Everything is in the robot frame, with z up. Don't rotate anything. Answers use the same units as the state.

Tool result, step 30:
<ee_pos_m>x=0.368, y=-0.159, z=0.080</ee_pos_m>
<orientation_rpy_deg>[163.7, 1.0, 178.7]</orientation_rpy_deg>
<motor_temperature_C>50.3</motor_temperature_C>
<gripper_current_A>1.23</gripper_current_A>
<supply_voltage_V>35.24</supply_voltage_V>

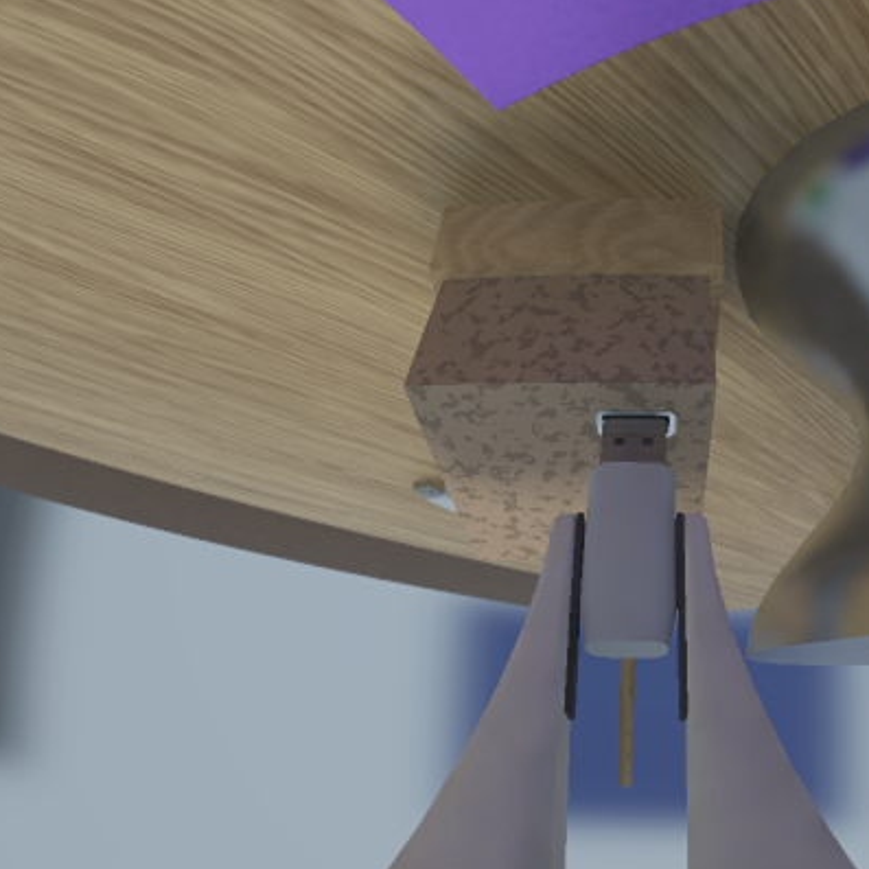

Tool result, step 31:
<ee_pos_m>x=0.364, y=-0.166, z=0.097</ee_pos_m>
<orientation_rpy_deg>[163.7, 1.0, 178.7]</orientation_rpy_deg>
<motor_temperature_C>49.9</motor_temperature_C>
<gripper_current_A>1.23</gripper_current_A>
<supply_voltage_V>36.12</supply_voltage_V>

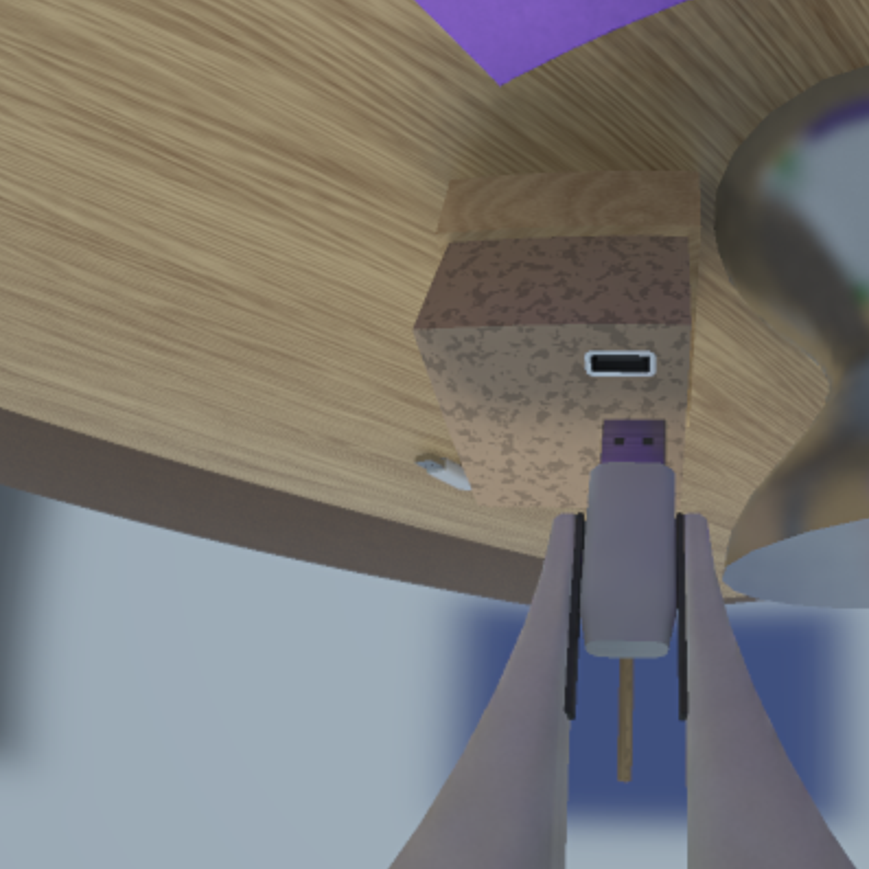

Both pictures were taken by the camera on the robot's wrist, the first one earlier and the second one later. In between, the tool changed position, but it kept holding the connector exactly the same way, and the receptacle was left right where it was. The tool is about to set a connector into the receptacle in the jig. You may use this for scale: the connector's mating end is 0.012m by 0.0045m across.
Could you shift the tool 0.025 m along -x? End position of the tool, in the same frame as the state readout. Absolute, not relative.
x=0.339, y=-0.166, z=0.097
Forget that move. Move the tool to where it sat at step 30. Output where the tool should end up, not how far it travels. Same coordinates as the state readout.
x=0.368, y=-0.159, z=0.080
